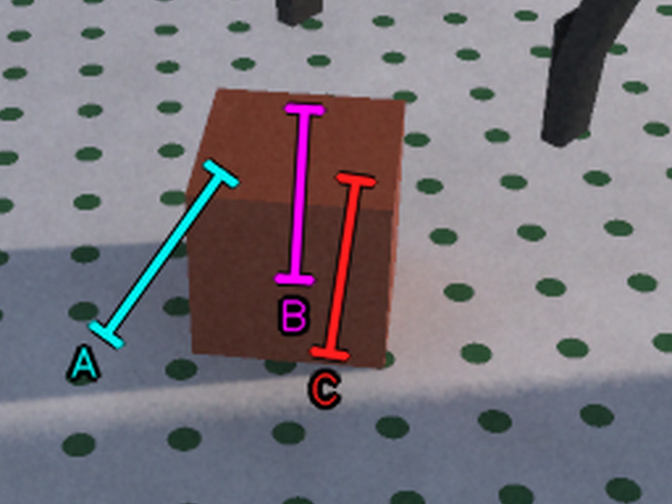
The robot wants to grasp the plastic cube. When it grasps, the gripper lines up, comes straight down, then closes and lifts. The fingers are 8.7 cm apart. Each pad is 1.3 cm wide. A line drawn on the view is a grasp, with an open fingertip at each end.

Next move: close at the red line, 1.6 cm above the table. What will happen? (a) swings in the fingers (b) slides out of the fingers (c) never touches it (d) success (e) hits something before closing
d
